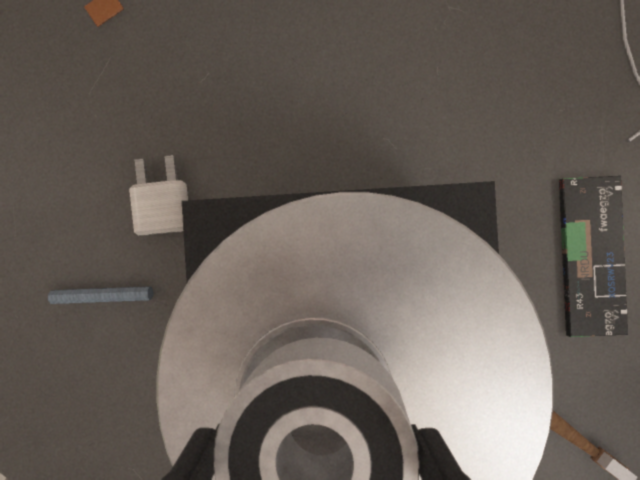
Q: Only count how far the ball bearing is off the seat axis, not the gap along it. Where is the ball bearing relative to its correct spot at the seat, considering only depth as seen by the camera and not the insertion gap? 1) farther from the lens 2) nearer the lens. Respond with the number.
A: 2
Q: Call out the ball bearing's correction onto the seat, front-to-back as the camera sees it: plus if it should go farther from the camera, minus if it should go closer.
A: +1.2 mm
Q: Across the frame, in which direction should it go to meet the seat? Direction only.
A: left
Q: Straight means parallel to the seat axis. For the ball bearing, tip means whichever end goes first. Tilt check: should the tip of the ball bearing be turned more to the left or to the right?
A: left
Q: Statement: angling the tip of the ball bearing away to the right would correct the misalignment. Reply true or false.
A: false
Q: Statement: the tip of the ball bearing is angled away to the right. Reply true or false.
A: true
